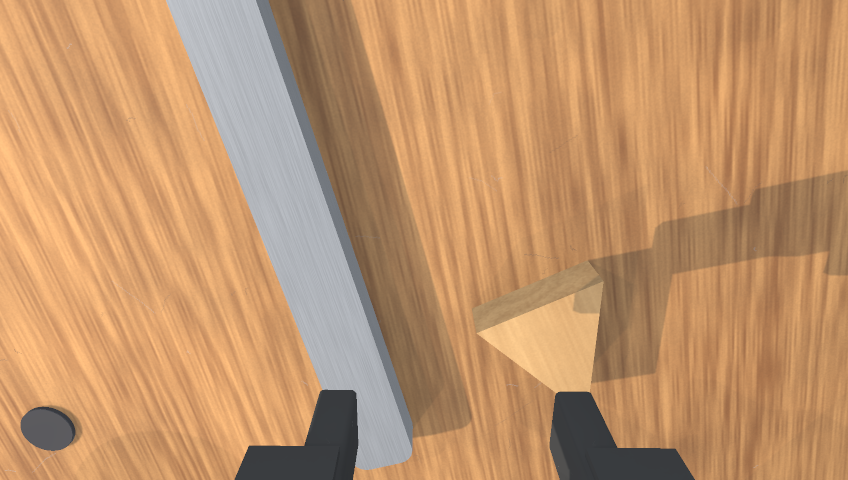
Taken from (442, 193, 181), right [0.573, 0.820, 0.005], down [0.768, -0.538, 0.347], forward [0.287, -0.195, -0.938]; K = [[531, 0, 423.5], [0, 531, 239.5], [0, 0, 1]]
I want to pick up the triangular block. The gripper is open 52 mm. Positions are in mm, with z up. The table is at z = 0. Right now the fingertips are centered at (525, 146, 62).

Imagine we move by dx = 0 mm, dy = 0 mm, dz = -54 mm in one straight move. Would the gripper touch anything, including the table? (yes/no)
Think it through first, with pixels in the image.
Path of the gripper's tip: (454, 416) to (445, 319)
Height above the table: 62 mm to 8 mm
After 45 mm, a finger hits the triangular block at (546, 313).
Answer: yes

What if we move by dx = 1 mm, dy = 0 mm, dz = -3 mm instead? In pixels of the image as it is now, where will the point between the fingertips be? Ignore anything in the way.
(455, 412)

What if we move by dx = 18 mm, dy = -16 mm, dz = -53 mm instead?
(436, 376)
